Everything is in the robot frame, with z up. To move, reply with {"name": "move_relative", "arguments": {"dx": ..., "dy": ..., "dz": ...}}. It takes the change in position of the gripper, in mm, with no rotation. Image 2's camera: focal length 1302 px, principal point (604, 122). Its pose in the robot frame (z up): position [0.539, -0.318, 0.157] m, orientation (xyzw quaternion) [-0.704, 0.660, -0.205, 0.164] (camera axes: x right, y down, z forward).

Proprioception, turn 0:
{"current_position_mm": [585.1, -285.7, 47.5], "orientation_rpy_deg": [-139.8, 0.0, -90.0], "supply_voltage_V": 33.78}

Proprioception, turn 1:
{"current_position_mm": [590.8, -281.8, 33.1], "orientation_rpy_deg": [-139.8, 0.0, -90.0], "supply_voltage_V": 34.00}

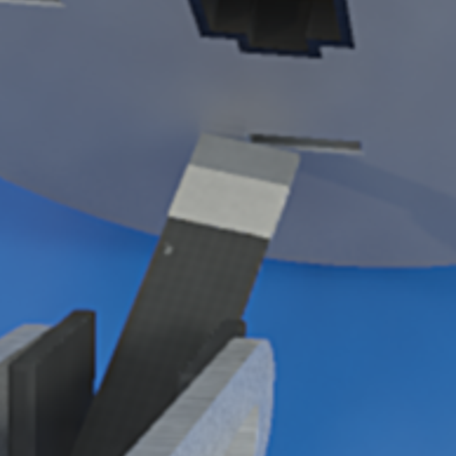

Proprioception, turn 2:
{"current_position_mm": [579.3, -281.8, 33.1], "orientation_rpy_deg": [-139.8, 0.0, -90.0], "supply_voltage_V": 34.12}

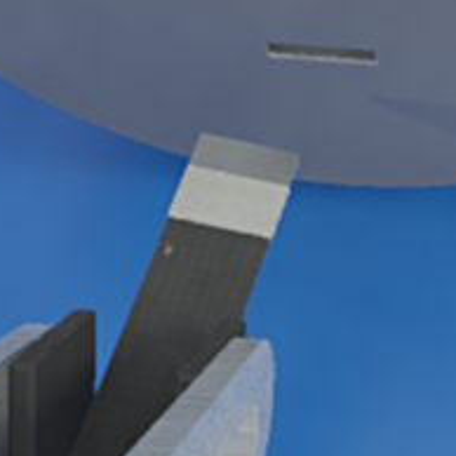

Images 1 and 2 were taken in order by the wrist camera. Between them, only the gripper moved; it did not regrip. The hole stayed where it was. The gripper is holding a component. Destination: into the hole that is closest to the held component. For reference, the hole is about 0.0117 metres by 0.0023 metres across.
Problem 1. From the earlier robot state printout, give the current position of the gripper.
[579.3, -281.8, 33.1]
